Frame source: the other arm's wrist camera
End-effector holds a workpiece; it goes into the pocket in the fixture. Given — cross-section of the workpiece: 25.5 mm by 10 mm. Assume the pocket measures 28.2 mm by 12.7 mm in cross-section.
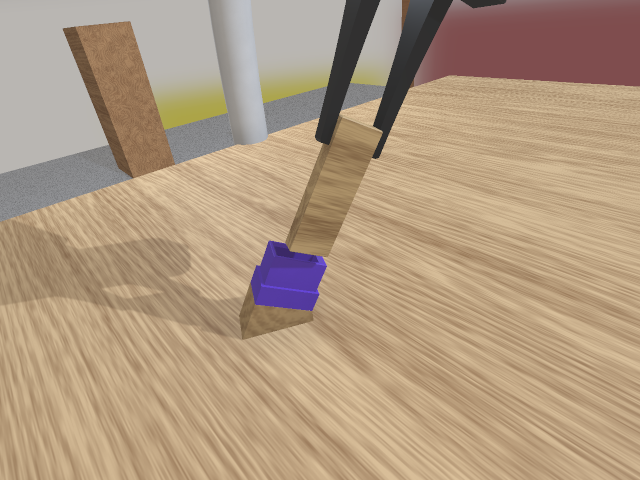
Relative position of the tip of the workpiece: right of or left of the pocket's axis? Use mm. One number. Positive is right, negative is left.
4.3
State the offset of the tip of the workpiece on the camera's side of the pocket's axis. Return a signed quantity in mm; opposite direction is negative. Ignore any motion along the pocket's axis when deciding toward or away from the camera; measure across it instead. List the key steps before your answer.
Tip at (306, 250), pocket at (298, 252)
Gap along the axis ≈ 7.8 mm
Pushed straight in, it lands at (302, 261)
Its miss has a component of 6.5 px closer to the camera
Scale that way ≈ 0.73 px/mm
Offset = 6.5 / 0.73 = 8.9 mm
=> 8.9
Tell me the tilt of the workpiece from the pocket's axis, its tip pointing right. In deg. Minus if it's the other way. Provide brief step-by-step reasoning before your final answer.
Tip at (306, 250)
50 mm back along its center line: (337, 174)
If it were straight, that would be at (336, 174)
The difference has a component of 1.3 px right
At about 1.82 px/mm, that's 1.3 / 1.82 = 0.7 mm
Its rear end leans asin(0.7 / 50) = 1° that way, so its tip points left
=> -1
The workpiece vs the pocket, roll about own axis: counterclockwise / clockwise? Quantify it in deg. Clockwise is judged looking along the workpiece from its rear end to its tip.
Counterclockwise, 5 degrees
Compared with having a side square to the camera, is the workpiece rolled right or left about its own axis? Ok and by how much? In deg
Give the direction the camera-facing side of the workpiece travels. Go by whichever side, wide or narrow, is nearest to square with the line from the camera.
Right, 29 degrees
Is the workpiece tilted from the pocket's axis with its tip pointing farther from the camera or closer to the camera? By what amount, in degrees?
Closer, 1 degree
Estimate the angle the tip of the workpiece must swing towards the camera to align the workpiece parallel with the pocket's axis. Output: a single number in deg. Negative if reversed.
-1
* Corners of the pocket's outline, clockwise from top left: (275, 243), (315, 251), (320, 261), (278, 254)
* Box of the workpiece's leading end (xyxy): [286, 243, 326, 257]
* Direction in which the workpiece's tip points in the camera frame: [-0.36, 0.85, 0.37]
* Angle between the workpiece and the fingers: 6 degrees
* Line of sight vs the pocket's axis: 64 degrees
